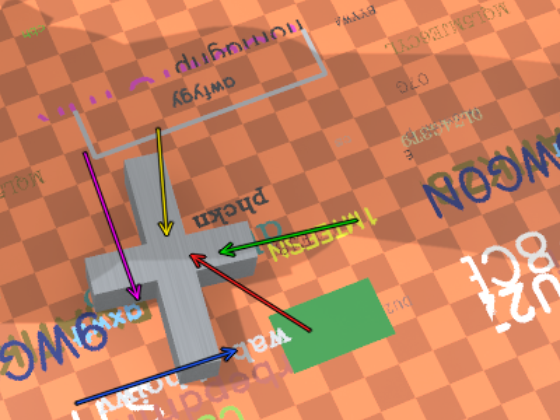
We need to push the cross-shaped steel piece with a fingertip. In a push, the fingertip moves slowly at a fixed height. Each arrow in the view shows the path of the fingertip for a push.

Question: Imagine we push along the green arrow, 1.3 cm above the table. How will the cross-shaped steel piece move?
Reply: It slides along with almost no turn.

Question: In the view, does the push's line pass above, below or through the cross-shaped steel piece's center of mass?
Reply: Through it

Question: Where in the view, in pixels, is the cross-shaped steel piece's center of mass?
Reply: (170, 266)

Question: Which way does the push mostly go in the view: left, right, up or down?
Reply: left
